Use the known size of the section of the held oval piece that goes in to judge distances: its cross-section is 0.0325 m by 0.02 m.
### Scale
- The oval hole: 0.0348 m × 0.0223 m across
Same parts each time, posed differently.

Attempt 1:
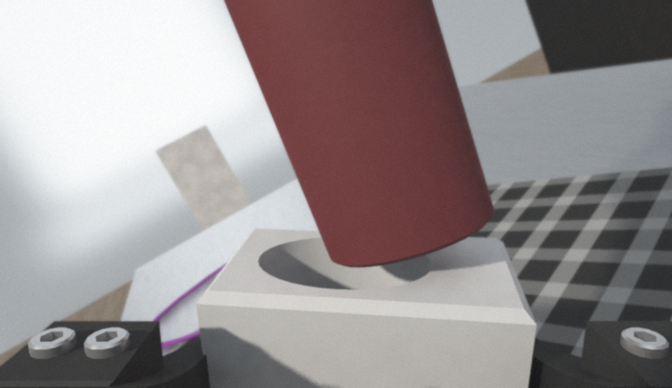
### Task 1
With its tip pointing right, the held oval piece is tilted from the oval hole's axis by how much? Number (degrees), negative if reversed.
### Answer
+20
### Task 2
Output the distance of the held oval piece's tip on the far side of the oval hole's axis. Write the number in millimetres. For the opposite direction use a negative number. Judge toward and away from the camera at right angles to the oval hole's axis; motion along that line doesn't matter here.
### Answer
-1.3
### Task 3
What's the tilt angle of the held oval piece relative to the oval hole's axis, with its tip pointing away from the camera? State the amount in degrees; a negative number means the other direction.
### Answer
-1
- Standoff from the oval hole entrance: 5.7 mm

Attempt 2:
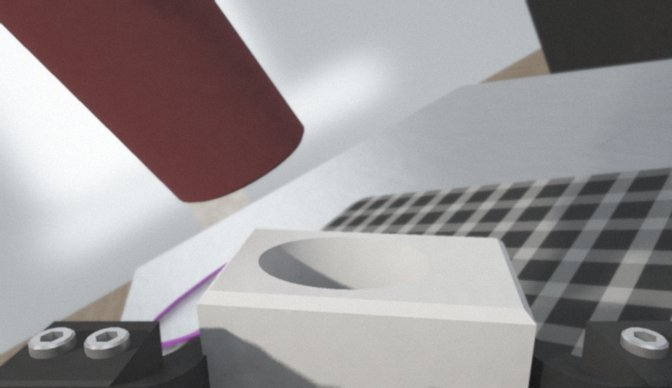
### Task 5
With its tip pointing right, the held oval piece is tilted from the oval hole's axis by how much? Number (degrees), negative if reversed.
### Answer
+30
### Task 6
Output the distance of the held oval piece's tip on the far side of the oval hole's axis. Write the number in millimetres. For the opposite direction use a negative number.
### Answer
+13.2
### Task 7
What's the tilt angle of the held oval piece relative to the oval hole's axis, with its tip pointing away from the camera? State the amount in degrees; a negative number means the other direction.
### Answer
+16
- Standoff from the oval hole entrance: 17.0 mm

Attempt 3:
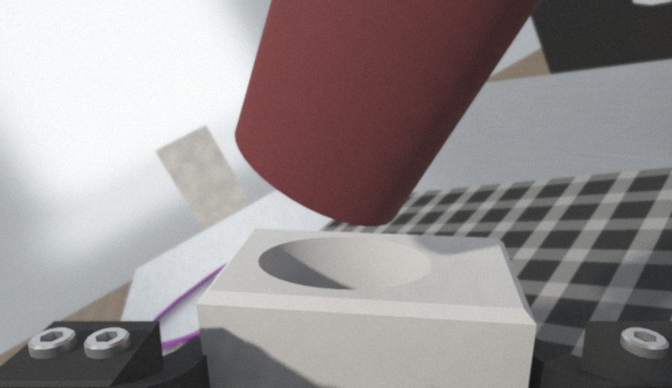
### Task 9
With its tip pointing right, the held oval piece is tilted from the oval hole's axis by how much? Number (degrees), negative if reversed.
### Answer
-21
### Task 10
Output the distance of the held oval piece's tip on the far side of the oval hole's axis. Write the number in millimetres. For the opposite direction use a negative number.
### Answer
-3.5
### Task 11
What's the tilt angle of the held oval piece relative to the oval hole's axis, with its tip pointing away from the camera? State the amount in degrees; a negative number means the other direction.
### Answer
+26
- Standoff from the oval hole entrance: 19.5 mm

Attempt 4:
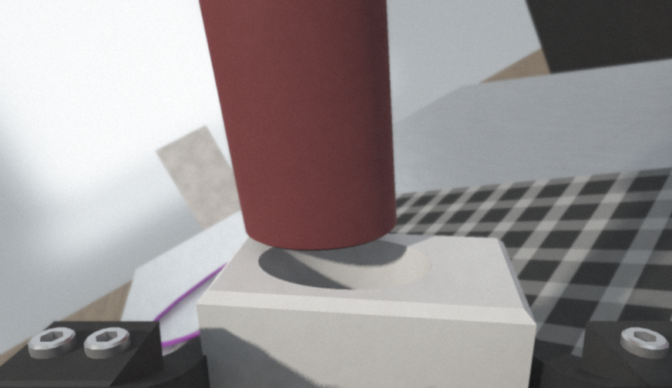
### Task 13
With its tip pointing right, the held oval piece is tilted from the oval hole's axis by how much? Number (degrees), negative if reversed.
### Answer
+4
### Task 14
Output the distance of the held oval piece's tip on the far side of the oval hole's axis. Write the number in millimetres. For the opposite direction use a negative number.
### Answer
+8.5
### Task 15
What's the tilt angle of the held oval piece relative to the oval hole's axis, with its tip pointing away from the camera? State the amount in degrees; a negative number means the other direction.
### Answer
+6
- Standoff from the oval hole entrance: 3.4 mm
